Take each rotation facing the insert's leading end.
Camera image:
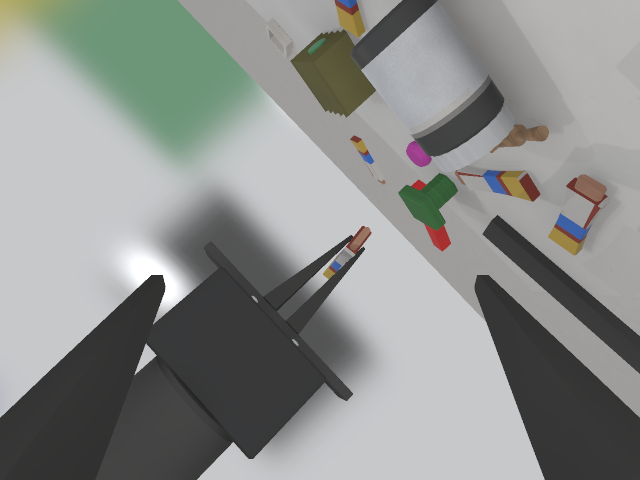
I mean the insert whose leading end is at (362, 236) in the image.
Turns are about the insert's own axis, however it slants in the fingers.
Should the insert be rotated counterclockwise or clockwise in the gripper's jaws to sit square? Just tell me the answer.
clockwise
